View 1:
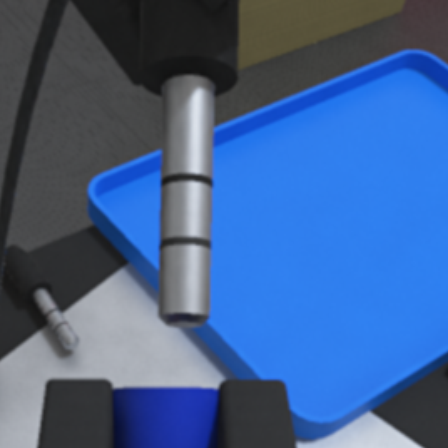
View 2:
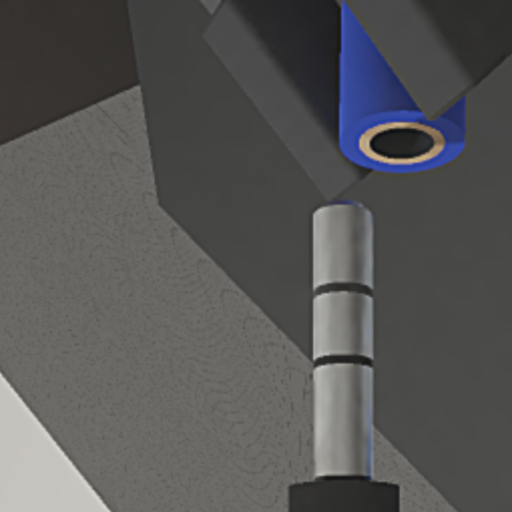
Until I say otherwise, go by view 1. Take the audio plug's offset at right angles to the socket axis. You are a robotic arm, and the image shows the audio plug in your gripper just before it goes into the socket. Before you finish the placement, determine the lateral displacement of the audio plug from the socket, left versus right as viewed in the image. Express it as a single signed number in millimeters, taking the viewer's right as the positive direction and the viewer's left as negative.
+2 mm
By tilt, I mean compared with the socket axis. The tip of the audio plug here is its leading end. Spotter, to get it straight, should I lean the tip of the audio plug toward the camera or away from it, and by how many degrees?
Away from the camera, 2°
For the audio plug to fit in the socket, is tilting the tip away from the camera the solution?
Yes
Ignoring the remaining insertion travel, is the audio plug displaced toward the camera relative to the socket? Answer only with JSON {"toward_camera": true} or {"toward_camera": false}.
{"toward_camera": true}
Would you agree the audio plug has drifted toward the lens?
Yes
